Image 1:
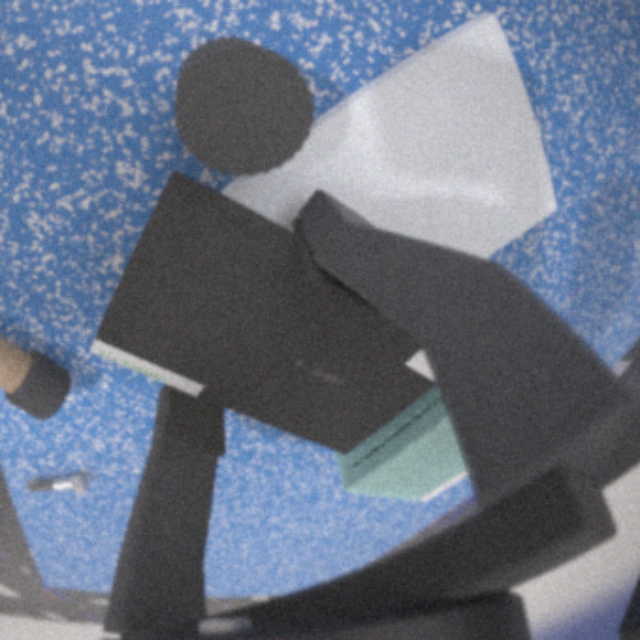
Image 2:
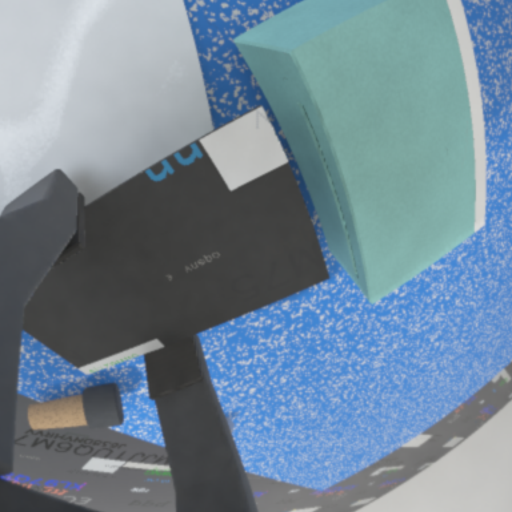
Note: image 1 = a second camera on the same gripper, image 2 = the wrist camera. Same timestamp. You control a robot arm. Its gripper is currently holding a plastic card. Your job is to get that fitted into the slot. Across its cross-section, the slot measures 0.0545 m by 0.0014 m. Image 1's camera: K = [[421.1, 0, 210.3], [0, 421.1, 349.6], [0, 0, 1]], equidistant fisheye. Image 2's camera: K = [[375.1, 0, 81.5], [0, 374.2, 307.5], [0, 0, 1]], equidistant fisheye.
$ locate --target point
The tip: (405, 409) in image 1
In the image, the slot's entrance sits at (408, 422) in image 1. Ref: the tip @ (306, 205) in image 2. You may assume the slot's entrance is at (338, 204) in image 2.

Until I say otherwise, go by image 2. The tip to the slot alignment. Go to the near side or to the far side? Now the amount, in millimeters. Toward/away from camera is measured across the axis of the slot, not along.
Far side, 4.1 mm

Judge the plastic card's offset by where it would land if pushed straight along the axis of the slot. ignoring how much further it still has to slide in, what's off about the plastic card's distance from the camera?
it's too close

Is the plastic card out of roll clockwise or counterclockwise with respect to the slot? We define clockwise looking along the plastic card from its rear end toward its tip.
Clockwise

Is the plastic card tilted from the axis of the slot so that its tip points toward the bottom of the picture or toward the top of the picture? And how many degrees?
Down, 6 deg

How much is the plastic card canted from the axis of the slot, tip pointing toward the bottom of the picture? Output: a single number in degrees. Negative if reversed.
6

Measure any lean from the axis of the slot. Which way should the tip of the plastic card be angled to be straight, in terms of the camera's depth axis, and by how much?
Away from the camera, 6°

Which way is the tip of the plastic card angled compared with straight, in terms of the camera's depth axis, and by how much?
Toward the camera, 6°
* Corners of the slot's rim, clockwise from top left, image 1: (353, 462), (469, 368), (471, 371), (354, 466)
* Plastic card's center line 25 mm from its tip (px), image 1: (342, 377)
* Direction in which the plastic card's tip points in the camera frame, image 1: [0.88, 0.40, 0.26]
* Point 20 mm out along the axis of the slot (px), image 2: (271, 245)
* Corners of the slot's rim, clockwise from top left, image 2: (301, 109), (304, 110), (357, 274), (354, 271)
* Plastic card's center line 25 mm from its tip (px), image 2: (213, 250)
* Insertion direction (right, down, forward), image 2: [0.77, -0.48, -0.42]
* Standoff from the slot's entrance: 8.4 mm
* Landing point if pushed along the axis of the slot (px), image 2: (334, 188)
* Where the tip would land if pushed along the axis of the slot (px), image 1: (421, 414)

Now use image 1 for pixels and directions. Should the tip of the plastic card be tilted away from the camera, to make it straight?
Yes
